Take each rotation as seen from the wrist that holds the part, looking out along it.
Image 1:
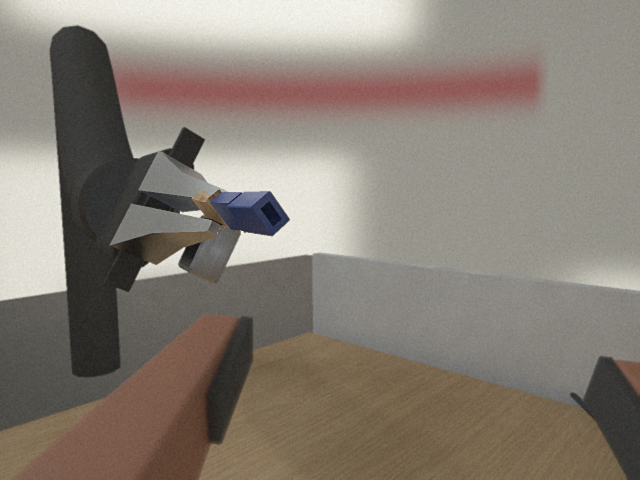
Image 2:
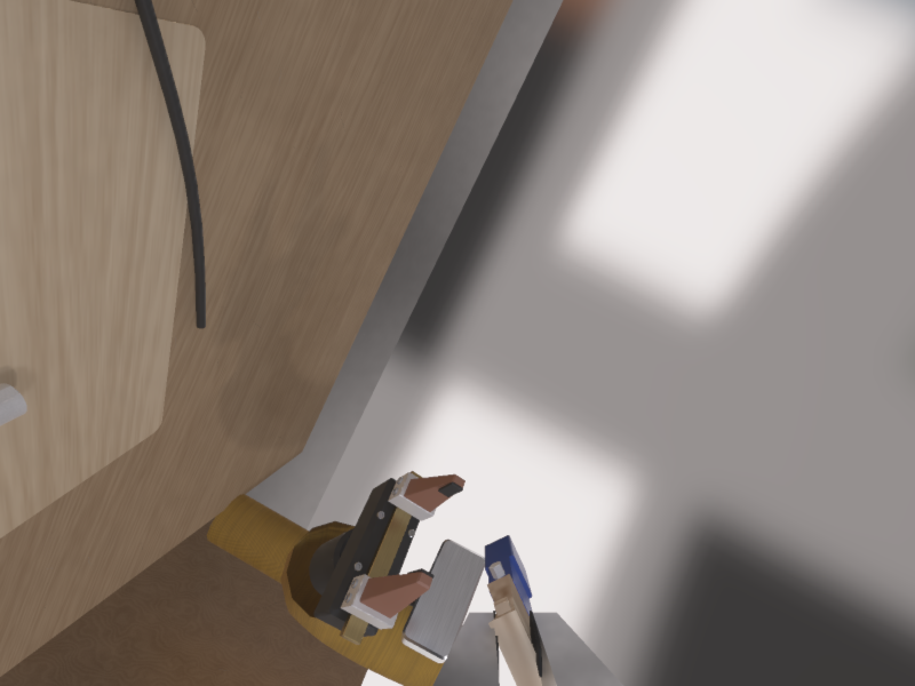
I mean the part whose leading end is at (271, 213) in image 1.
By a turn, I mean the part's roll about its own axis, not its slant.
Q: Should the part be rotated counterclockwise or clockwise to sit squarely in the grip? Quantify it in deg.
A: 25 degrees clockwise
